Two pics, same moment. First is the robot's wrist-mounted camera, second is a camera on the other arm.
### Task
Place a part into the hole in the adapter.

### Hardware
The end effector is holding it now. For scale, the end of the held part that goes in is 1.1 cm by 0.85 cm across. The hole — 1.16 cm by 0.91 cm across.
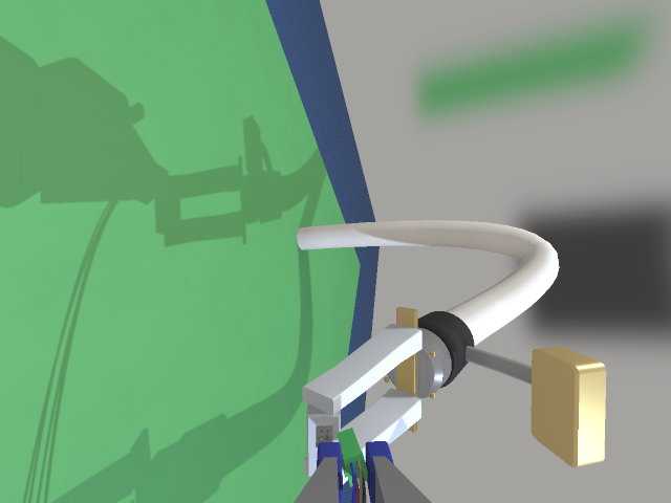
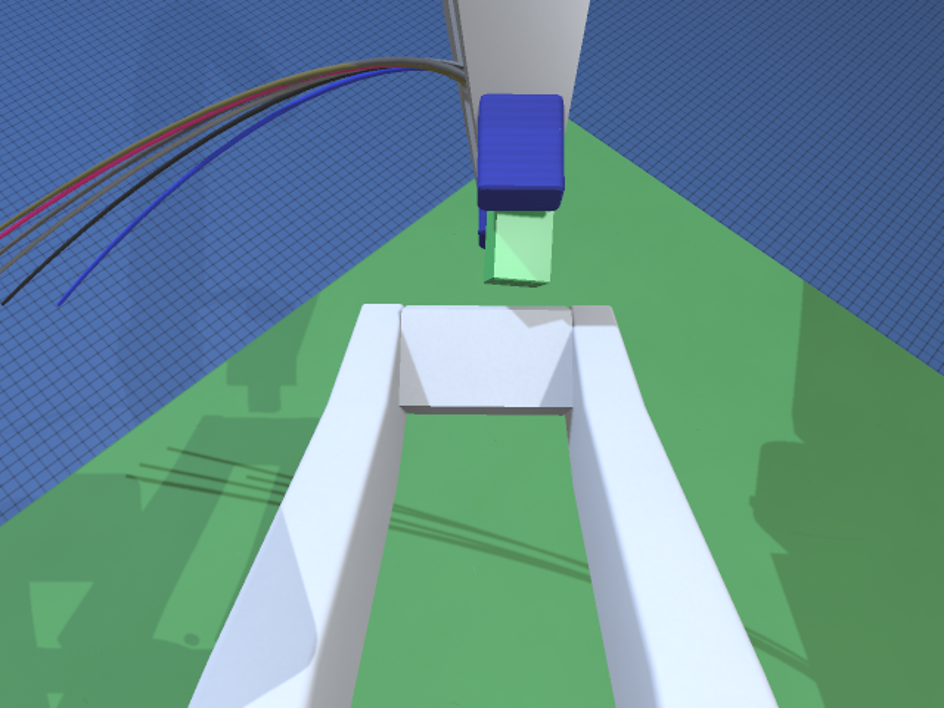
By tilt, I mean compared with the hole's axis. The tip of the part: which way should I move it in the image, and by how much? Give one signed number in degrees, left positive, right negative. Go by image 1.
-9°
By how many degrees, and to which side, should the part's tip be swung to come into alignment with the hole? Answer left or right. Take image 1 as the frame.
9 degrees, right
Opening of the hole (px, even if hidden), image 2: x=512, y=314
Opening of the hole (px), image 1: x=324, y=436
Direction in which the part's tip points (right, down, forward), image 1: [-0.17, 0.01, 0.99]
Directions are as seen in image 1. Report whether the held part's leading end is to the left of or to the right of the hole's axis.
Right
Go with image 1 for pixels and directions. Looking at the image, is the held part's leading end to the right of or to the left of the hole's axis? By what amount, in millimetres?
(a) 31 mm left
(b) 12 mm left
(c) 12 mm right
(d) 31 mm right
c
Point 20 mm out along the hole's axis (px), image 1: x=323, y=466
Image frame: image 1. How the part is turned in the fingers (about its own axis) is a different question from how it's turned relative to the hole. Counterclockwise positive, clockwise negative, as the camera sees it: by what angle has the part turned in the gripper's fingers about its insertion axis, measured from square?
14°
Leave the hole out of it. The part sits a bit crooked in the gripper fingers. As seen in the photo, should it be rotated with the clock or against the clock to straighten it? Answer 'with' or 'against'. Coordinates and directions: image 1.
with
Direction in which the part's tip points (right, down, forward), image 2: [-0.05, 1.00, -0.03]
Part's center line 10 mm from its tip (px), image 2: x=518, y=232
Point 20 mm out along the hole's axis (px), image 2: x=512, y=223
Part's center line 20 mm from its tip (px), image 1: x=356, y=468
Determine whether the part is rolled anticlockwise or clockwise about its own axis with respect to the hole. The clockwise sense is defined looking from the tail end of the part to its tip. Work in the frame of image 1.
Anticlockwise
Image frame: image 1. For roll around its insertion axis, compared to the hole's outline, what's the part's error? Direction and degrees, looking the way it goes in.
Counterclockwise 14°
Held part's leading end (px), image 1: x=346, y=440
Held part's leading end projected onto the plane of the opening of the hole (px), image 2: x=515, y=300
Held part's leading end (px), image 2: x=515, y=283
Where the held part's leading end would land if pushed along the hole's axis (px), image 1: x=346, y=435
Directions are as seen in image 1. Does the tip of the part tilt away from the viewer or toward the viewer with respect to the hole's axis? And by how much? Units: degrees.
Away, 2°
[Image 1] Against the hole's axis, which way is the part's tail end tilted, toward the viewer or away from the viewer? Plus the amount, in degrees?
Toward, 2°
